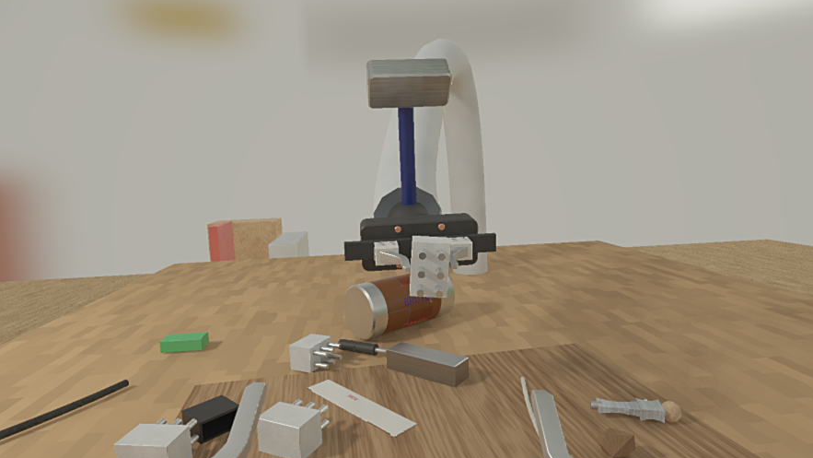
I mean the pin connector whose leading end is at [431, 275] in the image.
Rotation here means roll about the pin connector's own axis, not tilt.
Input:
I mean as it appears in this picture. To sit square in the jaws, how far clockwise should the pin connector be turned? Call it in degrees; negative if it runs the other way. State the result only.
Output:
-6
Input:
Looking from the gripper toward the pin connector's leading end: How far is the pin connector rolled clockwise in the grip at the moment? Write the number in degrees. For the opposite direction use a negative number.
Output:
-6
